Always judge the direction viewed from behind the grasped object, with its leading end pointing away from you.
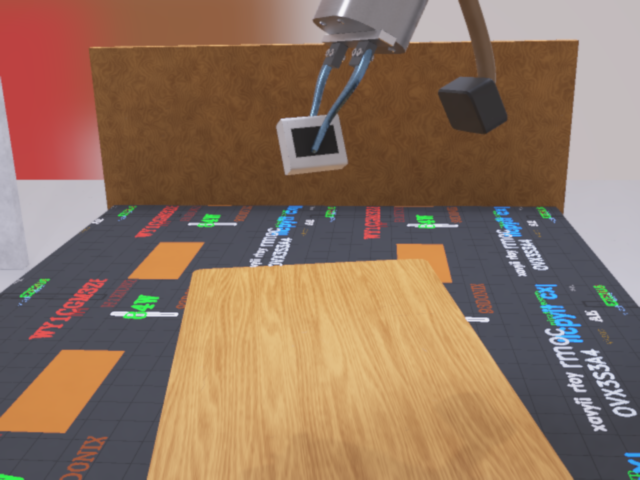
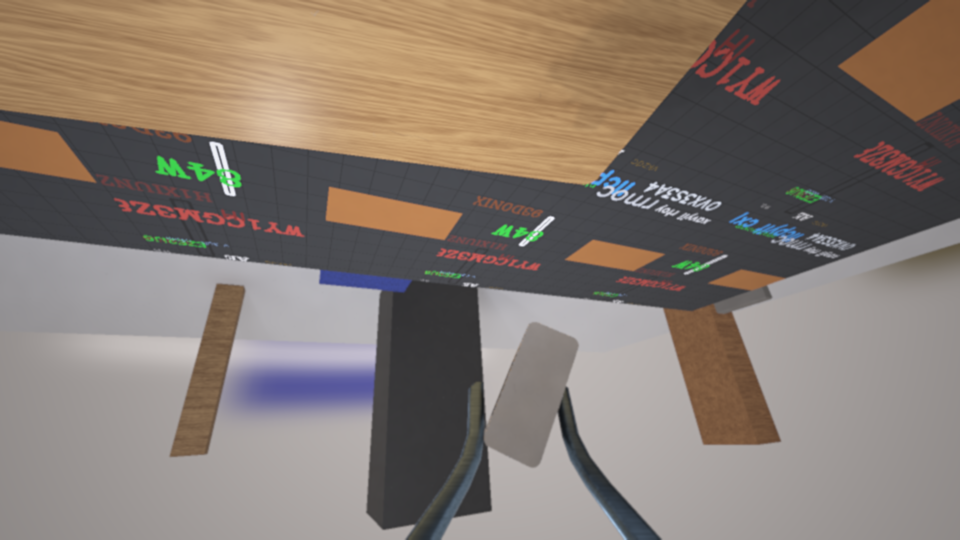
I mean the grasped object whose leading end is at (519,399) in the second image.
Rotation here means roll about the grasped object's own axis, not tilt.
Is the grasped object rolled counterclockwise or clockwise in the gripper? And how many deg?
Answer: 24° clockwise
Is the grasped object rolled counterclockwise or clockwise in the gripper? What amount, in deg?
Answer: 24° clockwise
